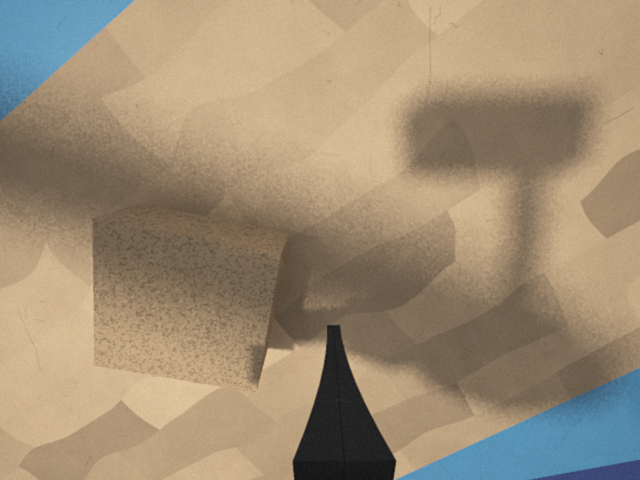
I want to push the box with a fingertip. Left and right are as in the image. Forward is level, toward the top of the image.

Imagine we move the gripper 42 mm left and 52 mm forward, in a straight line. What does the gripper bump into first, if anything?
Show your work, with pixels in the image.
Path of the gripper's tip: [333, 330] to [227, 216]
Height above the table: 23 mm to 23 mm
After 31 mm, a finger hits the box at [276, 279].
Answer: The box

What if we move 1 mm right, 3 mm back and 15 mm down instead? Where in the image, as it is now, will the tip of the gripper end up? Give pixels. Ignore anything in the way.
[334, 318]

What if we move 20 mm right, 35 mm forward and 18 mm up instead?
[395, 272]

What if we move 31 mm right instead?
[403, 330]

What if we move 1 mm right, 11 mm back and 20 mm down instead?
[333, 327]

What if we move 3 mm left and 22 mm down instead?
[326, 305]

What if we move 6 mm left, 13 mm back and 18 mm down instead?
[319, 332]
